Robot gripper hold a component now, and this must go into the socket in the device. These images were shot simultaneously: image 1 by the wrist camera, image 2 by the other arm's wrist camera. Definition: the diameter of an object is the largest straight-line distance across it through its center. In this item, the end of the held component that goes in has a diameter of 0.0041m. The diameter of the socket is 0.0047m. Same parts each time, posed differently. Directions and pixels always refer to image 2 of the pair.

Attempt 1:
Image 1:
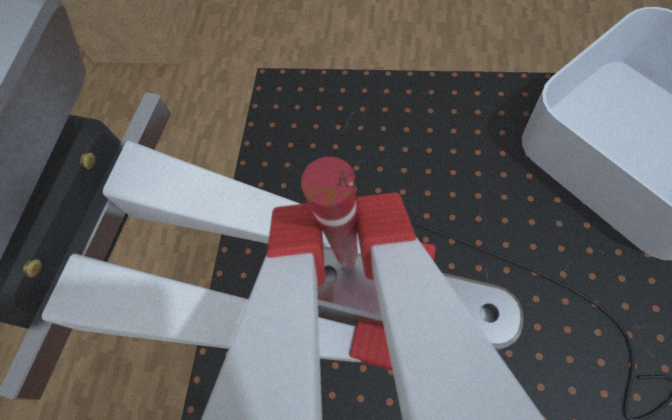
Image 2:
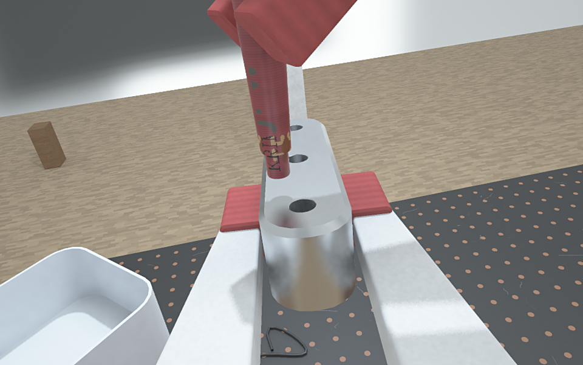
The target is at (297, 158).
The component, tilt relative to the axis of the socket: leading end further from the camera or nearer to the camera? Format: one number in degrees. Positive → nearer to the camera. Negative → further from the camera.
-2

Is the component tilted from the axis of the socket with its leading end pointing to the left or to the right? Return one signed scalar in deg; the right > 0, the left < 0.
-1

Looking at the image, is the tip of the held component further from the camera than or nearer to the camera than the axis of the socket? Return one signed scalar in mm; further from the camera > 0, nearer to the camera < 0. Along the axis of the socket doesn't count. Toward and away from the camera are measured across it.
-16.0
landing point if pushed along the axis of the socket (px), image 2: (281, 195)
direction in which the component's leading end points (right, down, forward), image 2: [0.09, 0.88, 0.47]

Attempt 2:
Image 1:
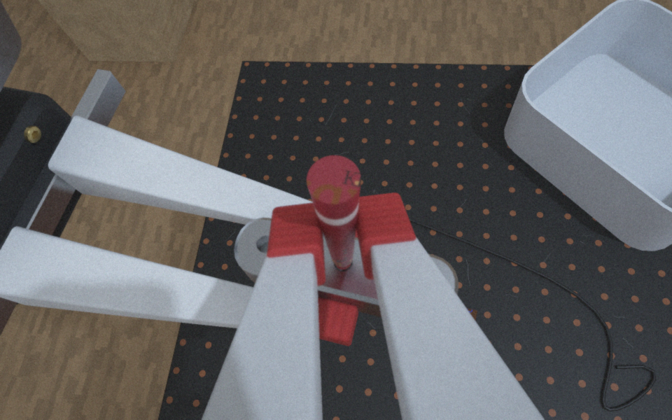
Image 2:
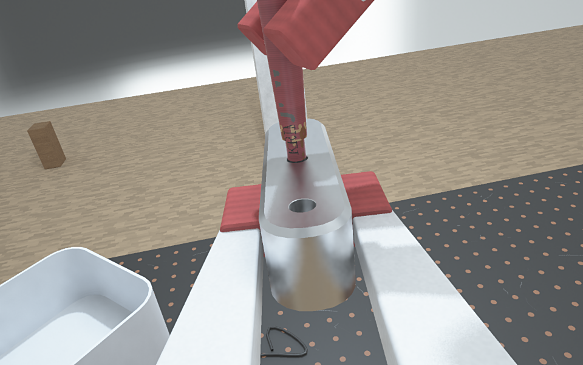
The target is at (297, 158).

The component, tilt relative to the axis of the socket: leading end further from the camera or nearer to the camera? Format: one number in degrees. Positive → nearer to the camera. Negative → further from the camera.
0

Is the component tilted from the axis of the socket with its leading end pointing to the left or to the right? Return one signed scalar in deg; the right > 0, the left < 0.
0

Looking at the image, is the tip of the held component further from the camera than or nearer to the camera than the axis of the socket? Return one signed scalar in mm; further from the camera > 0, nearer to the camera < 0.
0.0
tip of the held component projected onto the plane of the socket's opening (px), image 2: (297, 158)
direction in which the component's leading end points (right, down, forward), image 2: [0.12, 0.89, 0.43]

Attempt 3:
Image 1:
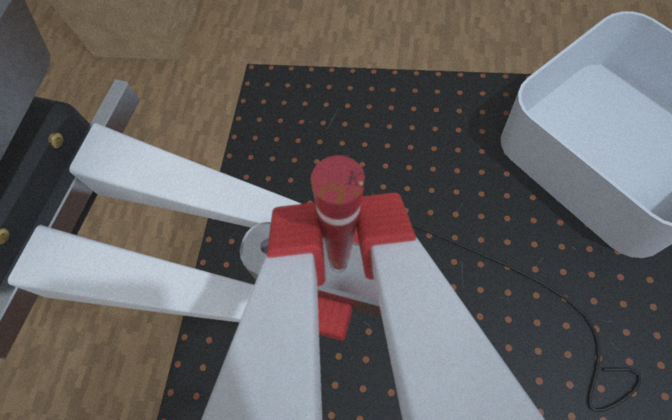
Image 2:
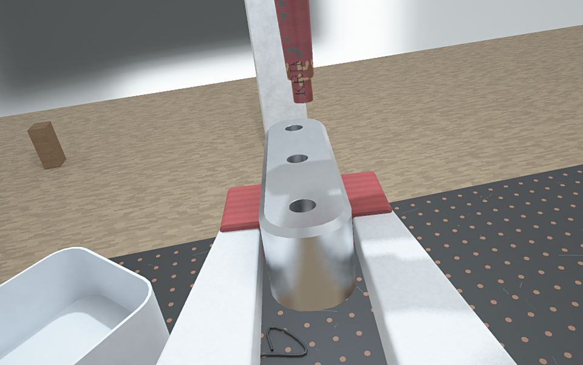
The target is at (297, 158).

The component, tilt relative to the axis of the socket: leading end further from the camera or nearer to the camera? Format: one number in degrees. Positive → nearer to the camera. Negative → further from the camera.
2

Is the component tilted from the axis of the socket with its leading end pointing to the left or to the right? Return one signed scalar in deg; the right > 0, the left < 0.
1

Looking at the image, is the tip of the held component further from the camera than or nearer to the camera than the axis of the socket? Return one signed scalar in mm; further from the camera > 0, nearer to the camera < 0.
1.3
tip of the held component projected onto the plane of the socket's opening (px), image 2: (309, 154)
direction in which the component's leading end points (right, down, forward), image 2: [0.13, 0.91, 0.41]
